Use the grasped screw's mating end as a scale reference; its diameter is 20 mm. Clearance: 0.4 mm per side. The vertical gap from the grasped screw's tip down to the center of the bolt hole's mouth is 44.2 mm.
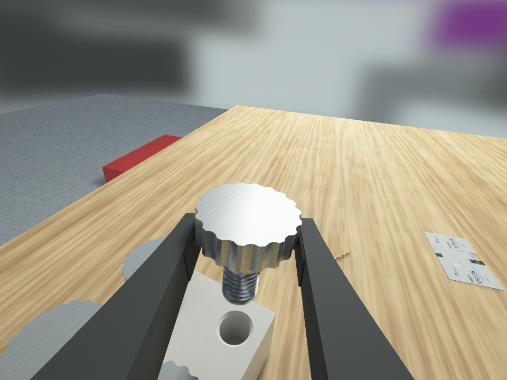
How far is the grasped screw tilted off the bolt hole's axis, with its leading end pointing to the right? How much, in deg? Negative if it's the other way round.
-3

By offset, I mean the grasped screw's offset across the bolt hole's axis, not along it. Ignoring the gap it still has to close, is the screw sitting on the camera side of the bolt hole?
Yes

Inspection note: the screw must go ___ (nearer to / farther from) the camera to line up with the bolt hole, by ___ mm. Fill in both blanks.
Farther from, 5 mm

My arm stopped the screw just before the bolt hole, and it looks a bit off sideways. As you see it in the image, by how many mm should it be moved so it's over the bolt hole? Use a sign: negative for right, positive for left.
+2 mm

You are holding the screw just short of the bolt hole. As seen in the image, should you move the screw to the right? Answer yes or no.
No

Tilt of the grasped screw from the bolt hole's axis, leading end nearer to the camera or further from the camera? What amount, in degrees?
0 degrees

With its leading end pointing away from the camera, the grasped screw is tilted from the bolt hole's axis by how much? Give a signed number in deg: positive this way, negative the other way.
0

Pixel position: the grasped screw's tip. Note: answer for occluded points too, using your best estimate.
(239, 290)

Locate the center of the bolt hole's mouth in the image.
(234, 327)

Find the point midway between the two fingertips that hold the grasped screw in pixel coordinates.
(248, 226)

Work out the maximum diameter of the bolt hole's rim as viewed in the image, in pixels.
31

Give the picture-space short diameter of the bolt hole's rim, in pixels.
30

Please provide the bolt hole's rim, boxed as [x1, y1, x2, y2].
[219, 313, 250, 343]

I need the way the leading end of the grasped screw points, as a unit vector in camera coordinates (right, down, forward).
[-0.12, 0.85, 0.51]

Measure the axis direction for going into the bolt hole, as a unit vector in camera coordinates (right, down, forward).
[-0.06, 0.86, 0.51]

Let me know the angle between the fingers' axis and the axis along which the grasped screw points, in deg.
90

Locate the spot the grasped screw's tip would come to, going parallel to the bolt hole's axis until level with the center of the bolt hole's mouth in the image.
(237, 334)

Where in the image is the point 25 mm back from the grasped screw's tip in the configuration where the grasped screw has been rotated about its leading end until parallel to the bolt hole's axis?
(240, 258)

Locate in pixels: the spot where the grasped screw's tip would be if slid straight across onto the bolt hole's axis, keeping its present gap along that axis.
(236, 283)

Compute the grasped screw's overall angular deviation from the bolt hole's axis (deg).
3
